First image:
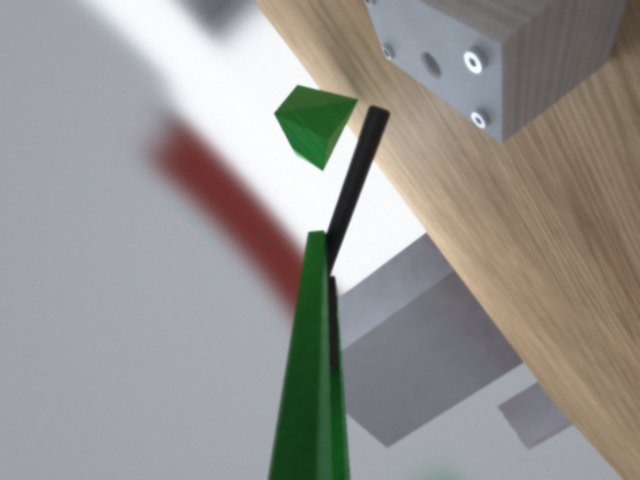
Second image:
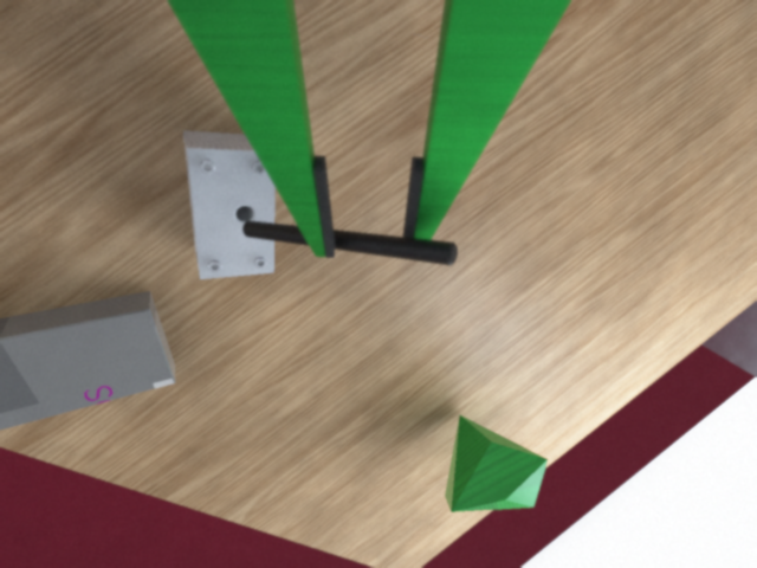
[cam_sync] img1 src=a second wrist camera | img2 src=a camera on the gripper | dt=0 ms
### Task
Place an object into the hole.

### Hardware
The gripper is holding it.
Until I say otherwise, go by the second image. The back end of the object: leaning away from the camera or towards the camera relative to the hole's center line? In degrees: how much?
4° towards

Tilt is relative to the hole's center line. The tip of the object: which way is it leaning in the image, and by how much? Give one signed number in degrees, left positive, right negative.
35°

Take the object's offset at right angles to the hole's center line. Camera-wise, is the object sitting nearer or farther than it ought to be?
nearer

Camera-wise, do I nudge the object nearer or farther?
farther
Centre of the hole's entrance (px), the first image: (431,65)
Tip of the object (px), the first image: (380,107)
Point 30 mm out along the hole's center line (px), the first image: (333,148)
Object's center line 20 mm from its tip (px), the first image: (353,184)
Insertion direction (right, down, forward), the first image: [0.77, -0.62, -0.18]
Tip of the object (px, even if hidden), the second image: (248,228)
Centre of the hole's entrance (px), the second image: (244,214)
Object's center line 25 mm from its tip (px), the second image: (304,235)
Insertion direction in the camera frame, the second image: [-0.43, -0.51, 0.75]
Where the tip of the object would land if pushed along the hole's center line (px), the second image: (240,211)
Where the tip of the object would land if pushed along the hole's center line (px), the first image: (433,62)
